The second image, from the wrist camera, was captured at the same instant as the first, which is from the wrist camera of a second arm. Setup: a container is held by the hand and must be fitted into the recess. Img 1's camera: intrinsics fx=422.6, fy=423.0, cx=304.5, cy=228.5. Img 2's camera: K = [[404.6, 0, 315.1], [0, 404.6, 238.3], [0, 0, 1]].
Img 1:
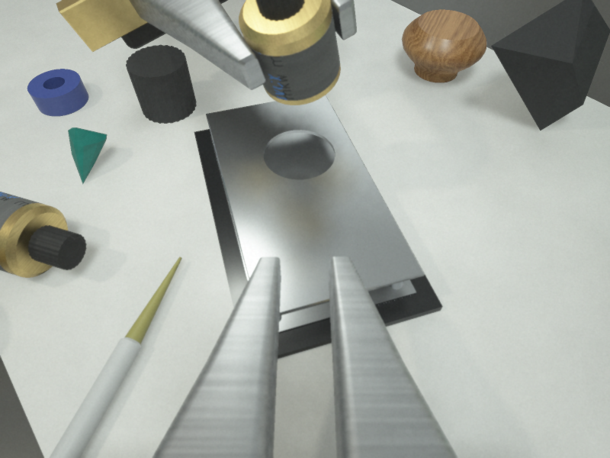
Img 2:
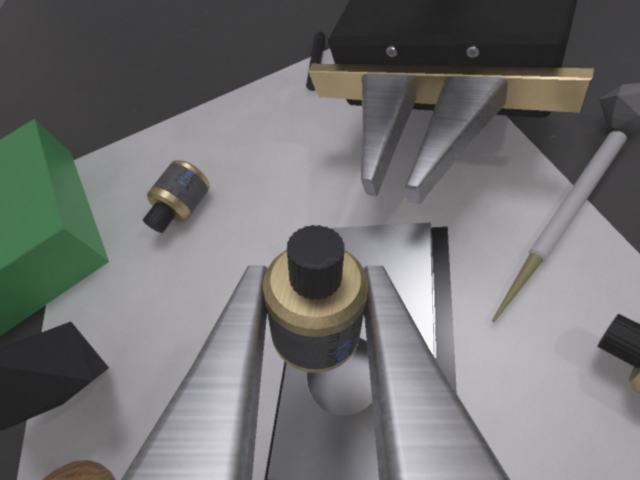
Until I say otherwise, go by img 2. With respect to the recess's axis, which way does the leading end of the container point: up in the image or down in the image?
Down
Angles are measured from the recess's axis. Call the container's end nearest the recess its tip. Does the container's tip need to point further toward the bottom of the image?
No
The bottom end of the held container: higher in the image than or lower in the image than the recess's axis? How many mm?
2.0 mm higher
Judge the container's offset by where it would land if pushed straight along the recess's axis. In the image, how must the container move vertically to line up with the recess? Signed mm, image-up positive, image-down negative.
-2.0 mm
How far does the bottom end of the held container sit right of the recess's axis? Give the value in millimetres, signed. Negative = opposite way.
-0.5
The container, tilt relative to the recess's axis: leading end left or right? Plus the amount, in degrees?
15.9° left
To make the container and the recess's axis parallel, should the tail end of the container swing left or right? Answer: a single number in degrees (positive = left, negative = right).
15.9
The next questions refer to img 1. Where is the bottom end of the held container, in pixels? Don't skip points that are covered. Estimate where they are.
(302, 77)
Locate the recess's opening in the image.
(299, 153)
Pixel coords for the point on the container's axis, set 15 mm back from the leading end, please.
(292, 42)
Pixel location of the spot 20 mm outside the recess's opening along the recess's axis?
(298, 113)
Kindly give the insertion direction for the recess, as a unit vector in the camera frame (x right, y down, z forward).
[0.00, 0.60, 0.80]
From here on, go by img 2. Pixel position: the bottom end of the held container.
(315, 332)
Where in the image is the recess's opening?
(343, 372)
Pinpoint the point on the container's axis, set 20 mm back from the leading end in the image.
(315, 296)
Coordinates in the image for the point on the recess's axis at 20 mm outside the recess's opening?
(330, 355)
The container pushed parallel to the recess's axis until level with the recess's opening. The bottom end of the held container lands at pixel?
(342, 367)
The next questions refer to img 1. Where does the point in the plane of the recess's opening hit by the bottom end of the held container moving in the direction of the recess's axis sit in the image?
(302, 156)
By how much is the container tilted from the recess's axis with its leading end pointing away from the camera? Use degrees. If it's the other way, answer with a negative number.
13.1
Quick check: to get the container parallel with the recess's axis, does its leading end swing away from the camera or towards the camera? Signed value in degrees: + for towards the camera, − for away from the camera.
13.1
